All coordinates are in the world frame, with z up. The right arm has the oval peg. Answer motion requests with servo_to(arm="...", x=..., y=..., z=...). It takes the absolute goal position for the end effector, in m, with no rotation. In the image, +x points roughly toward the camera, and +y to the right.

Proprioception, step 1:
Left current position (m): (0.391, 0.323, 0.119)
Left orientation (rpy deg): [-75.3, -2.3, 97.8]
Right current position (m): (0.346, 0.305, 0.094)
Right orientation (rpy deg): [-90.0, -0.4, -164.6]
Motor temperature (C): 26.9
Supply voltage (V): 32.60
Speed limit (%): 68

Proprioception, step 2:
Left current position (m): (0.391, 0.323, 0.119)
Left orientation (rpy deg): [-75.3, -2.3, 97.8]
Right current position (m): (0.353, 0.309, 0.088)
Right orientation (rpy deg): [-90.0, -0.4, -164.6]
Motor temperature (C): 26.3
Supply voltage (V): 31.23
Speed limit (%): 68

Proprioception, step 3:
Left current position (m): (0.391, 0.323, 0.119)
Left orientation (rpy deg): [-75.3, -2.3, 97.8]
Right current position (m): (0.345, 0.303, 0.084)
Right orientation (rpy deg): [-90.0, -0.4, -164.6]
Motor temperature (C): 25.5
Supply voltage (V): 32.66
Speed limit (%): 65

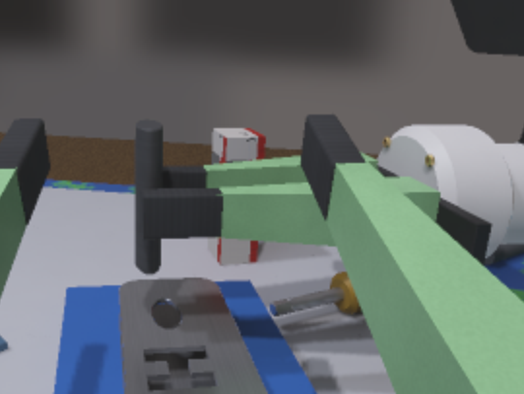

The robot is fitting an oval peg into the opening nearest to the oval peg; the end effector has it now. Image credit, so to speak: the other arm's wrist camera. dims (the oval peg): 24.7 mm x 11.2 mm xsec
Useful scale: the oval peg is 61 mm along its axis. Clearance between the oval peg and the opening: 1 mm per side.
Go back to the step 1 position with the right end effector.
servo_to(arm="right", x=0.346, y=0.305, z=0.094)
